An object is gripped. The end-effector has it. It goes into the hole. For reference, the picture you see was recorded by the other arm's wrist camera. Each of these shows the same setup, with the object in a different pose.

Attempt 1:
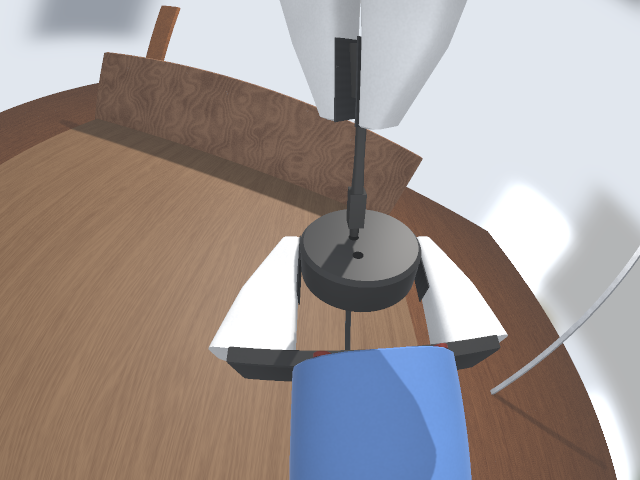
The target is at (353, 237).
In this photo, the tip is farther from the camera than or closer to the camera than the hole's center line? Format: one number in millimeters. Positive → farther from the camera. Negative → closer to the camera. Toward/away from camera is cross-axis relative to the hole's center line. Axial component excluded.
0.0

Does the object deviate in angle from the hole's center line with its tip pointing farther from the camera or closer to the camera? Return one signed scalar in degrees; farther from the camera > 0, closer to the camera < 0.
0

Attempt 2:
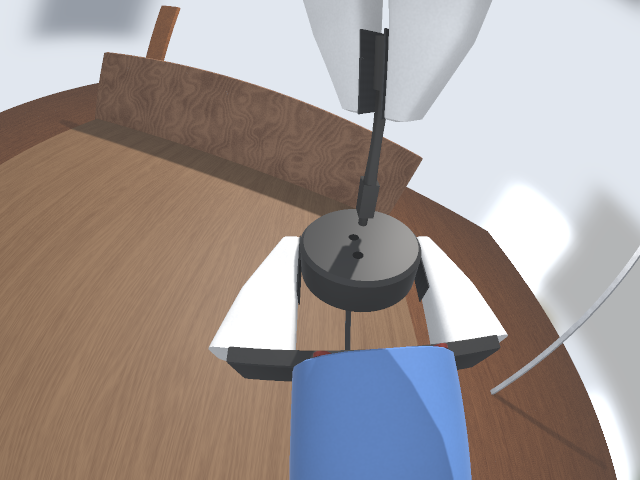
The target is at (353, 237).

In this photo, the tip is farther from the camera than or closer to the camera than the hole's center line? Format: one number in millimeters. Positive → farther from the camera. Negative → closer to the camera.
3.9

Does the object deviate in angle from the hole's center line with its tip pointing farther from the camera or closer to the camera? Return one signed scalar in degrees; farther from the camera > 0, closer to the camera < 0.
3

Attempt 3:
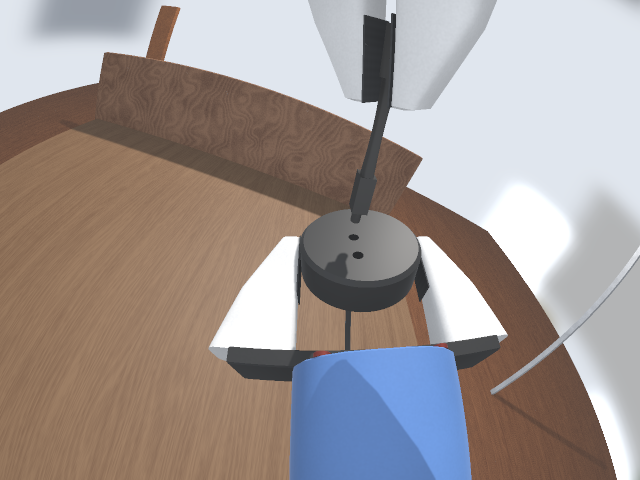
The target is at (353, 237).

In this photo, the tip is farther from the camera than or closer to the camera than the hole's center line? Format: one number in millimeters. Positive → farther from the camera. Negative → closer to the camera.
-1.4

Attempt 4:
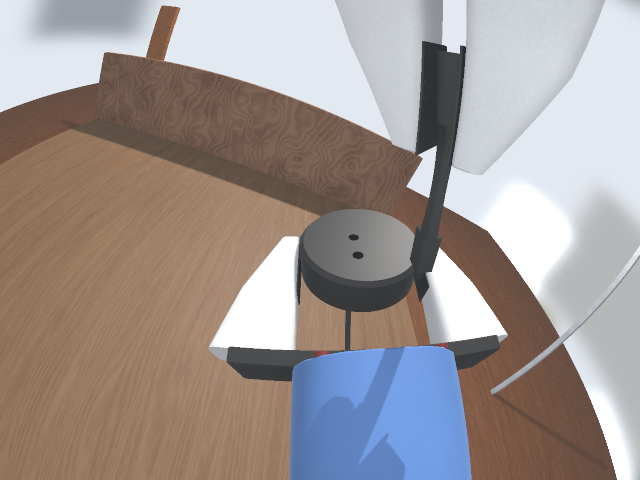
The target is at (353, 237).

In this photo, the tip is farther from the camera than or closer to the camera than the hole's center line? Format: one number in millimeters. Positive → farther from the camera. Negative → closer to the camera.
-16.7

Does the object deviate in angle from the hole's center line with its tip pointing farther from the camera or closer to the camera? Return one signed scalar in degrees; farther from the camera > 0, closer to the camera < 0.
3

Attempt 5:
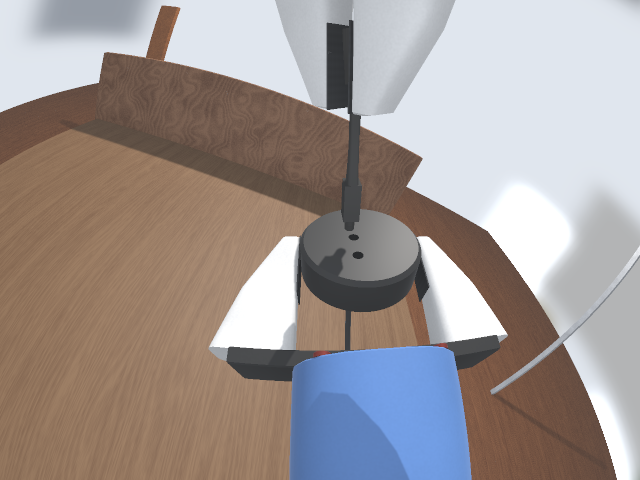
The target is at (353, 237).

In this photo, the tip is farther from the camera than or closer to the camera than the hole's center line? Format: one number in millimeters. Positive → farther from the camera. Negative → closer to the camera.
-2.4

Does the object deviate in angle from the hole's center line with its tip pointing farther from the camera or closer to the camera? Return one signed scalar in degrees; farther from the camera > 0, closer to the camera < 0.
0

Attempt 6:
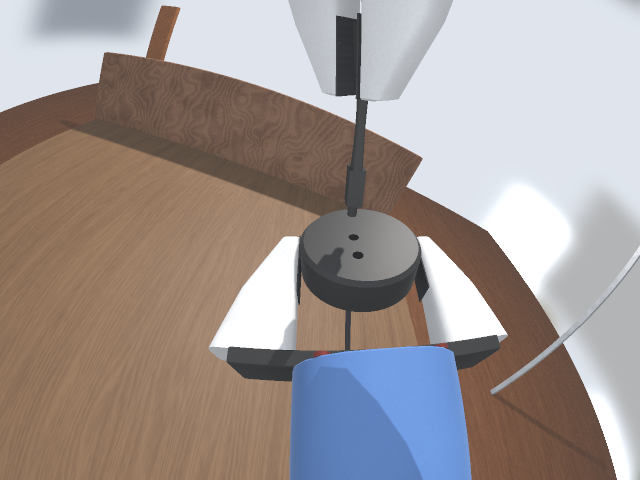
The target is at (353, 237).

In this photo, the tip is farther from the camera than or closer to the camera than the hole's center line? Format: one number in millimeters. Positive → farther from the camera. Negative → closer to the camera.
2.3

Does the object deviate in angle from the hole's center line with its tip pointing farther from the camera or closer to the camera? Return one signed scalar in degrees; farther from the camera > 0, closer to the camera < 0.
-3
